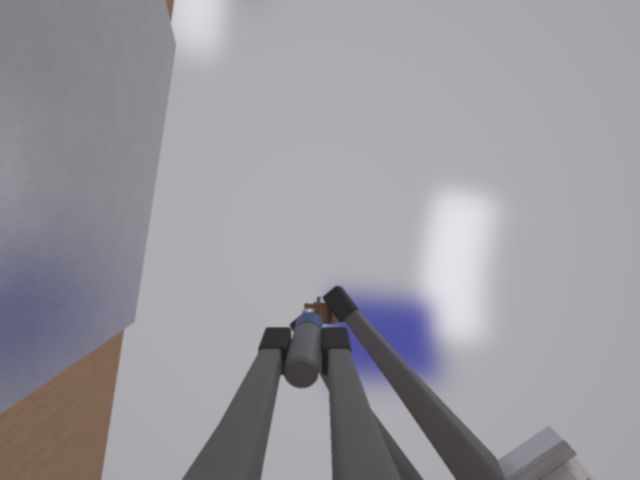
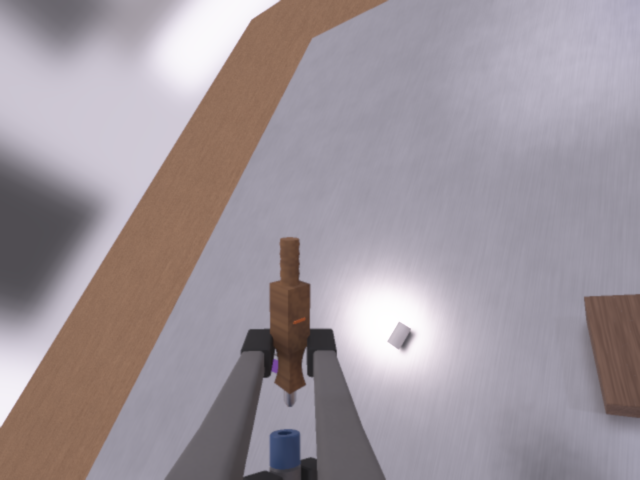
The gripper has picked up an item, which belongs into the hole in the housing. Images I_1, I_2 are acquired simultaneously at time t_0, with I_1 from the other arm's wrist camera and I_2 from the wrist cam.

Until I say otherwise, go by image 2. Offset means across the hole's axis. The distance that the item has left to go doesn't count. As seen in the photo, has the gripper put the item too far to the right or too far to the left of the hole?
It has put it too far to the right.
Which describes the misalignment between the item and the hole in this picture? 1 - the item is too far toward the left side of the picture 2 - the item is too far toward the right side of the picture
2
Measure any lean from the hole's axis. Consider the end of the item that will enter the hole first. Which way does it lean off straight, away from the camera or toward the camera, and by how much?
Away from the camera, 27°
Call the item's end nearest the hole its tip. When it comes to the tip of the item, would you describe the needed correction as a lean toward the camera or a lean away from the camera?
Toward
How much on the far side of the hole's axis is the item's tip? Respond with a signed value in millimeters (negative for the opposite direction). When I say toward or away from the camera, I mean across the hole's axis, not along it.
2.1
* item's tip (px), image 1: (304, 314)
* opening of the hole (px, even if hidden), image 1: (309, 323)
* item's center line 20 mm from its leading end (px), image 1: (319, 313)
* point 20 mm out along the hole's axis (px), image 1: (312, 305)
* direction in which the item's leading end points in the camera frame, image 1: [-0.32, -0.19, -0.93]
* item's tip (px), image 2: (290, 404)
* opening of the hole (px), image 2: (285, 432)
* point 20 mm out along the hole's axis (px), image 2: (284, 374)
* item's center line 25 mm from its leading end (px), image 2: (290, 344)
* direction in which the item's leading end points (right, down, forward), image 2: [-0.01, 0.98, 0.18]
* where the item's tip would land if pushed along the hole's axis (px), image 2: (290, 430)
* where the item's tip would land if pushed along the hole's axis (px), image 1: (302, 322)
